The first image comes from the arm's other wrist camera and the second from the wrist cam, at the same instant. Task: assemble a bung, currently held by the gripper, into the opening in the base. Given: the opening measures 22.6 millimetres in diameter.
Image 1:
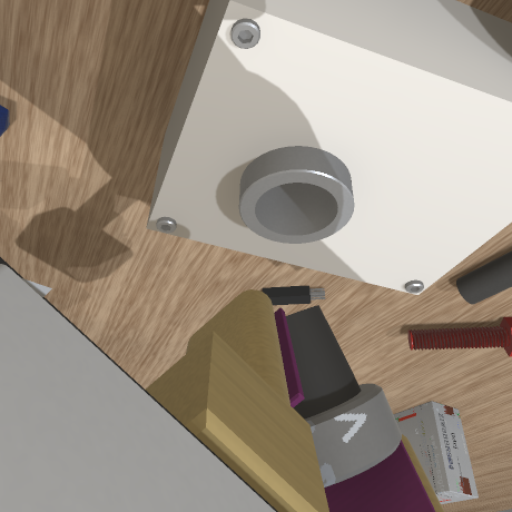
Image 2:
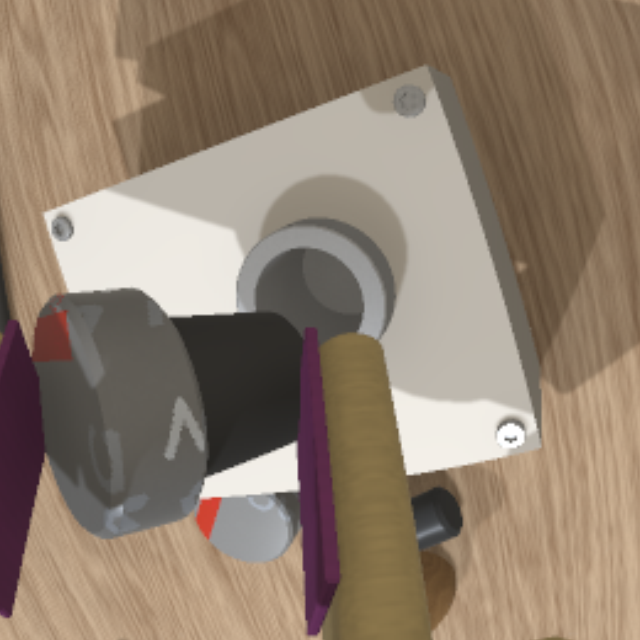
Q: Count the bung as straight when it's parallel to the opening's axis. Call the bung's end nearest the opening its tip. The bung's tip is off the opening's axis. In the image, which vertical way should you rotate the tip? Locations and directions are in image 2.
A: Up

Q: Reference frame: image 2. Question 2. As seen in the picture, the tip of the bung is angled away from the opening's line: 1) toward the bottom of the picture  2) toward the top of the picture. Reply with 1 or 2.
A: 1

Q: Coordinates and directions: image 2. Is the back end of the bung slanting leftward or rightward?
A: It slants leftward.

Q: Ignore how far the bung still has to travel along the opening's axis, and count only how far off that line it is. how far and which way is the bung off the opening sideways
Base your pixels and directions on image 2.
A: 7.1 mm right
